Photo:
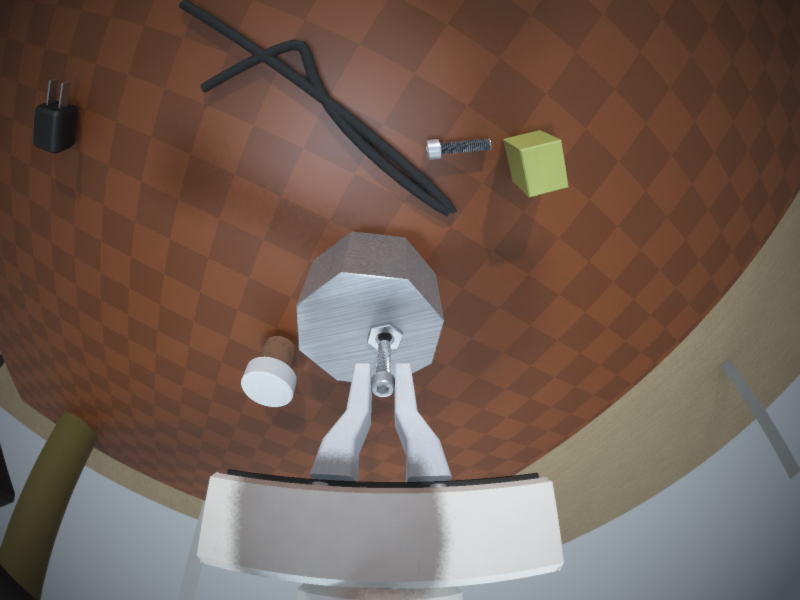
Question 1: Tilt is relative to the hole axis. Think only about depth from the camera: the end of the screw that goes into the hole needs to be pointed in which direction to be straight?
Toward the camera
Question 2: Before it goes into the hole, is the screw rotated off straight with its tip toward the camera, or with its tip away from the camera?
It's rotated with its tip away from the camera.
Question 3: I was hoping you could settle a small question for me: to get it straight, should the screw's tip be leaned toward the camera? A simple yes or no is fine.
Yes
